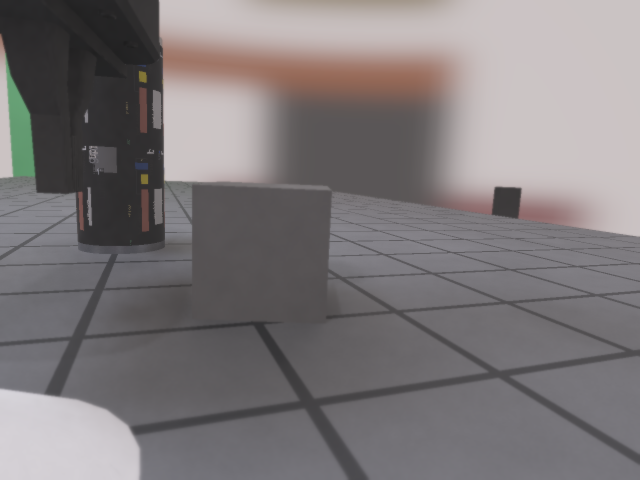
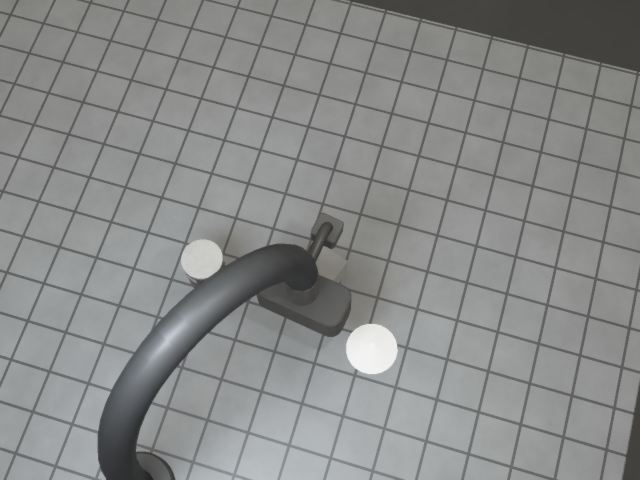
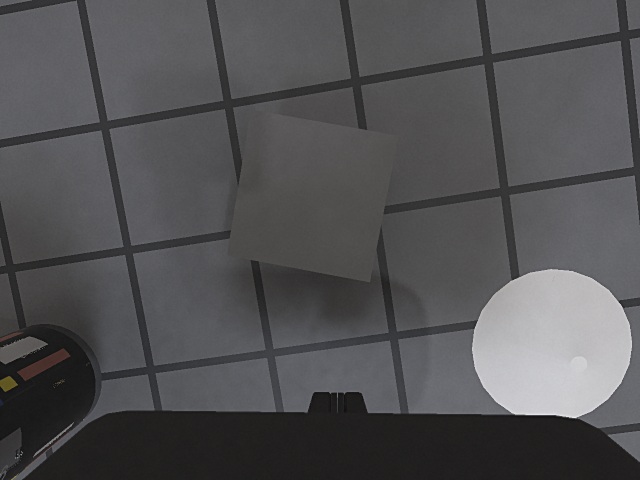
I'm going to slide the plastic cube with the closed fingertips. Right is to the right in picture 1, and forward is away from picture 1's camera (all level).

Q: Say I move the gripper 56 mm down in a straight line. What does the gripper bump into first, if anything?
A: The table
